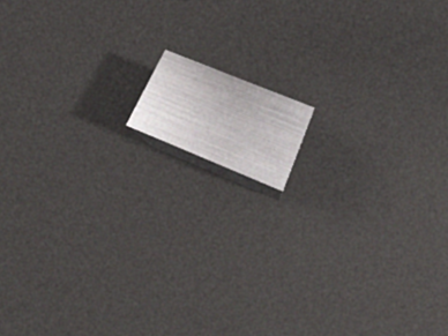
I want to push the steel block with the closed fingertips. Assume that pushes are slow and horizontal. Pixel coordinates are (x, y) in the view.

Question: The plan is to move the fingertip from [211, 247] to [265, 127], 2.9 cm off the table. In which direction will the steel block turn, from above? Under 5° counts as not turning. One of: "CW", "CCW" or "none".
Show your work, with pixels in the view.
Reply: In the view, it goes mostly up.
The center of mass is at [225, 129].
The push's line passes right of the center of mass.
Pushing up, right of the center of mass, turns it counterclockwise.
Answer: CCW
